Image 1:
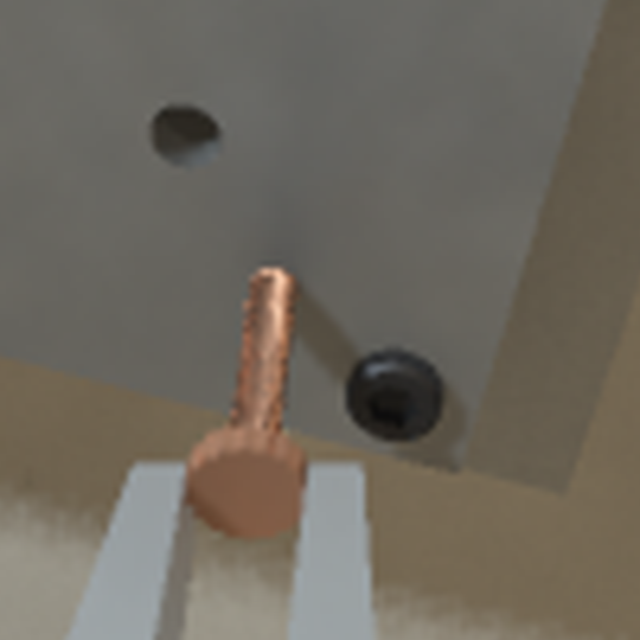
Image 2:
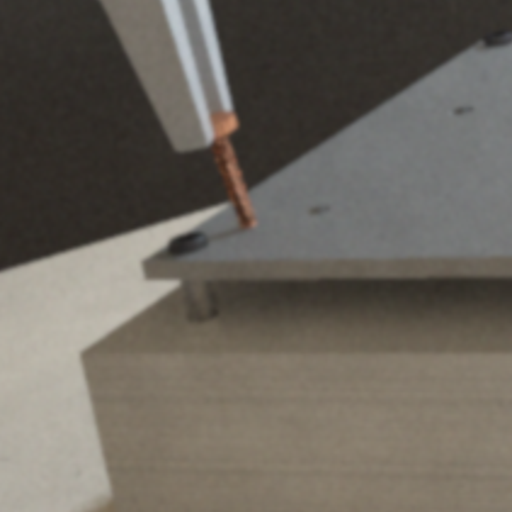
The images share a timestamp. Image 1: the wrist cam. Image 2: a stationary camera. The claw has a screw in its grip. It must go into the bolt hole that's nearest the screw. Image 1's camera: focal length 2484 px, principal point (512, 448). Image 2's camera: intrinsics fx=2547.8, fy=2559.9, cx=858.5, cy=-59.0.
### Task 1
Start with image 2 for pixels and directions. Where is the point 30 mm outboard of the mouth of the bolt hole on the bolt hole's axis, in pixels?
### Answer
(281, 38)
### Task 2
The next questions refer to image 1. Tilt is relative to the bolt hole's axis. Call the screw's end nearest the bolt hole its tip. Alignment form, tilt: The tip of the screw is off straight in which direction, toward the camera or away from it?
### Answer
The tip is off straight by 4° toward the camera.
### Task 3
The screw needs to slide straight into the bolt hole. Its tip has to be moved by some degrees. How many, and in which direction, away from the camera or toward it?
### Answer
4 degrees, away from the camera.
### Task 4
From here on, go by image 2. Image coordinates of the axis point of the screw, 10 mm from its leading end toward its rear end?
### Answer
(229, 170)
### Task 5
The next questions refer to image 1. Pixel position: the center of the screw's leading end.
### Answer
(274, 285)
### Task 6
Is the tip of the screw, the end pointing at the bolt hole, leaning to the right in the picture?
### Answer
No
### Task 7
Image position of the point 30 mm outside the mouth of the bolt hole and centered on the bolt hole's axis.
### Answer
(71, 429)
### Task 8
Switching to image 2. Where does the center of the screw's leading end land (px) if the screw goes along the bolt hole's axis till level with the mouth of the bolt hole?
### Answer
(249, 227)
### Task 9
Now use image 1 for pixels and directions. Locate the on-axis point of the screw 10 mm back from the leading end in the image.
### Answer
(260, 389)
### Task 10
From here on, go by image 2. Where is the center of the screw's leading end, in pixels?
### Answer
(248, 225)
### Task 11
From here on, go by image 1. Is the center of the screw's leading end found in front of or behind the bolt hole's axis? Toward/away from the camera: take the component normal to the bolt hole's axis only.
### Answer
behind
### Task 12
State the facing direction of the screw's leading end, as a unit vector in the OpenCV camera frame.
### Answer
[0.01, -0.67, 0.74]
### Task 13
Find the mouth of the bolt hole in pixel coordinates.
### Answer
(185, 136)
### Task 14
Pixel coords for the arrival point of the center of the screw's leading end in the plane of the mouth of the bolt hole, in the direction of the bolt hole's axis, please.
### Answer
(275, 282)
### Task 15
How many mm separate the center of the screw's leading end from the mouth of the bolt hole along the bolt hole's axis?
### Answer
0.3 mm
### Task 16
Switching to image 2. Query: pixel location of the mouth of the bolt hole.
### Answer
(317, 210)
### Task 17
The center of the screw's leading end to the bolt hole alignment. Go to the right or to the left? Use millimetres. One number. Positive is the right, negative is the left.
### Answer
11.3
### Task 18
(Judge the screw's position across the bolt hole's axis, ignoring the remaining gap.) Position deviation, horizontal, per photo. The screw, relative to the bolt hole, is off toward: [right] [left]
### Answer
Left
